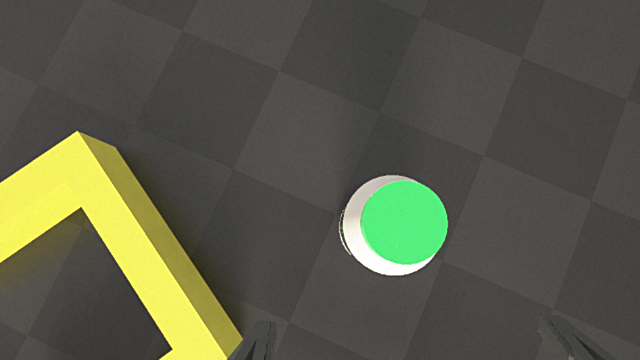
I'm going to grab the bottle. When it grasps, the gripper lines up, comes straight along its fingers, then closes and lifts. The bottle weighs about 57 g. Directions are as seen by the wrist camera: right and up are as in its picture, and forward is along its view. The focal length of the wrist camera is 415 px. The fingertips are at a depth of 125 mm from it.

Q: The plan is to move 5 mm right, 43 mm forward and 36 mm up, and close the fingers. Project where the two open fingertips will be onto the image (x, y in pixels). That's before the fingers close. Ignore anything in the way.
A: [299, 201] and [494, 197]

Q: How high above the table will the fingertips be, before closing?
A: 49 mm

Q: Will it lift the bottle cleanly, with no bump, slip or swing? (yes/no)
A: yes

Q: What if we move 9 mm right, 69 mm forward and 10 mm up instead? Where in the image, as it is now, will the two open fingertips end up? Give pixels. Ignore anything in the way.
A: [311, 254] and [480, 251]

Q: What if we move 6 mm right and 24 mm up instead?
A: [295, 249] and [557, 243]

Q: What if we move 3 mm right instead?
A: [287, 327] and [549, 322]

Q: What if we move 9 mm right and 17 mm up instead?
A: [306, 270] and [568, 264]
